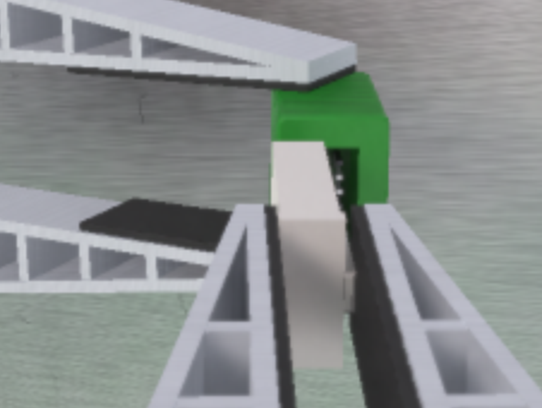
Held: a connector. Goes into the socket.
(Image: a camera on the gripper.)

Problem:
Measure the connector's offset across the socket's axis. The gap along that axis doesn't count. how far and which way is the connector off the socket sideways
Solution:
4.4 mm left

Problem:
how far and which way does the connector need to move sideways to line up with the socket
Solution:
4.4 mm right

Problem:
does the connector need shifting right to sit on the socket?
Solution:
yes

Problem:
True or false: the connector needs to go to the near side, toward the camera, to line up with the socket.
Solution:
False

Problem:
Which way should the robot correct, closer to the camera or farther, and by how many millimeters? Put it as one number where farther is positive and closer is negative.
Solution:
+3.5 mm
